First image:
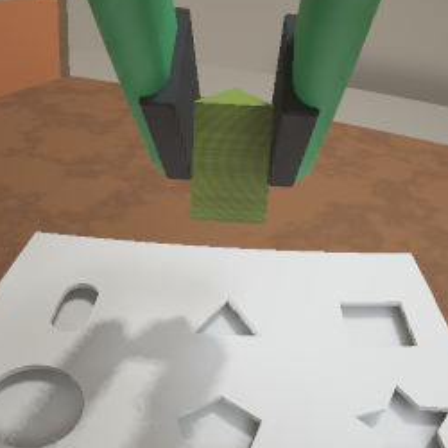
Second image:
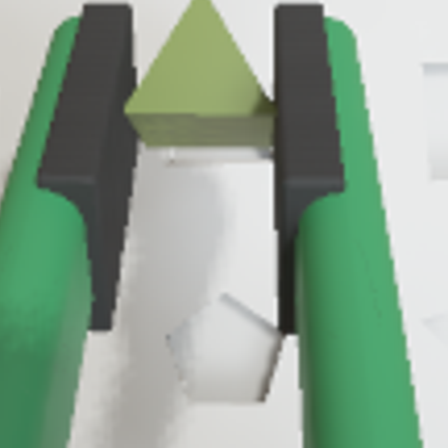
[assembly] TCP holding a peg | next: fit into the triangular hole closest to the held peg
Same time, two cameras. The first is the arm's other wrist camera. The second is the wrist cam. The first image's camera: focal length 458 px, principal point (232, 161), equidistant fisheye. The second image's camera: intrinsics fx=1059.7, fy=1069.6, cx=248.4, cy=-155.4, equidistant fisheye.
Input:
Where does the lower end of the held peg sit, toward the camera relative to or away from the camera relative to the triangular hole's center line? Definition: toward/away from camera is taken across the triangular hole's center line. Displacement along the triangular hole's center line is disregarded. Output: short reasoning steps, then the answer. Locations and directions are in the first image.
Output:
Bottom at (229, 211), triangular hole at (225, 320)
Gap along the axis ≈ 41.9 mm
Pushed straight in, it lands at (223, 329)
Its miss has a component of 8.7 px toward the camera
Scale that way ≈ 2.17 px/mm
Offset = 8.7 / 2.17 = 4.0 mm
So: toward
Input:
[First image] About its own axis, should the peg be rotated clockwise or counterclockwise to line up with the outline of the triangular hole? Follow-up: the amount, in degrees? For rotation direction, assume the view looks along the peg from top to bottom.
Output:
1° counterclockwise
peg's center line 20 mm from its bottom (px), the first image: (232, 139)
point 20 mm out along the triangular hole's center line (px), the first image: (228, 270)
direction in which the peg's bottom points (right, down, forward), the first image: [-0.05, 0.92, 0.39]
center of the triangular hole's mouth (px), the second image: (222, 129)
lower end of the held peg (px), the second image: (210, 112)
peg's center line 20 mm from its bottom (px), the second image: (204, 86)
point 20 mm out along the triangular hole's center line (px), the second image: (218, 111)
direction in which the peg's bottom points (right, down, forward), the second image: [0.01, 0.41, 0.91]
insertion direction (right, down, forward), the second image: [0.01, 0.41, 0.91]
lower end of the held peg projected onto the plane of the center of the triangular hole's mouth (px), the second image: (219, 151)
